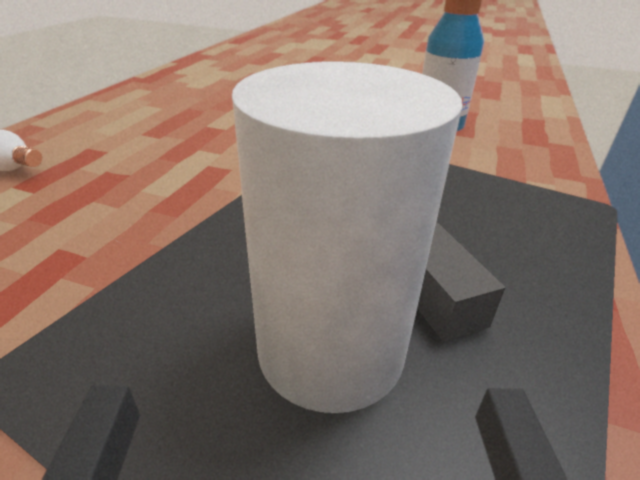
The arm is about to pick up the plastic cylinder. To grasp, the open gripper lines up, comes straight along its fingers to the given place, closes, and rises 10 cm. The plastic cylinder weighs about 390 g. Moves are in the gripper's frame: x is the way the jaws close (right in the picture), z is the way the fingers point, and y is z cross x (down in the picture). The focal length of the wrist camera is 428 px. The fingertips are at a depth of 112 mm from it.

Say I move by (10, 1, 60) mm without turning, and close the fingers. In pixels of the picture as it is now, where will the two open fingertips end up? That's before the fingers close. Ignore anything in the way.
(217, 257) and (457, 260)

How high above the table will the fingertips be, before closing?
58 mm

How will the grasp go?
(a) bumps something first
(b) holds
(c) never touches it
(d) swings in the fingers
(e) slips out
b

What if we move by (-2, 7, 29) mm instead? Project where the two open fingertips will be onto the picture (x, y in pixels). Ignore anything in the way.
(164, 333) and (442, 336)
